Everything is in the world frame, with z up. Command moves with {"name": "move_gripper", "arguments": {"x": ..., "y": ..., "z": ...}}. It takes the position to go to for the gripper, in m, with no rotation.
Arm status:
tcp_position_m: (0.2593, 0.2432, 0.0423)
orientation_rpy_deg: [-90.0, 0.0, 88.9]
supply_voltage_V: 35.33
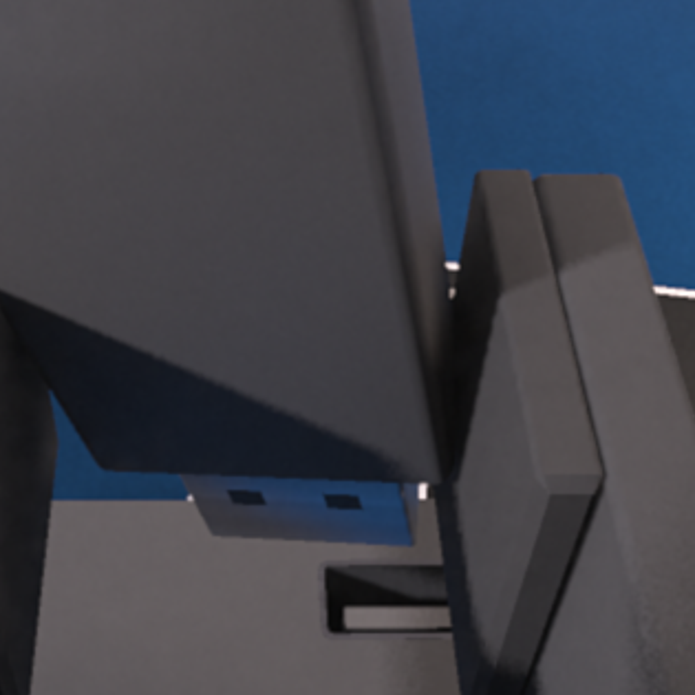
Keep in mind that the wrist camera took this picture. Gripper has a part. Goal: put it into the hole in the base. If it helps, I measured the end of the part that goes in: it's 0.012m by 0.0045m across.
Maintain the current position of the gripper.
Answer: {"name": "move_gripper", "arguments": {"x": 0.2593, "y": 0.2432, "z": 0.0423}}
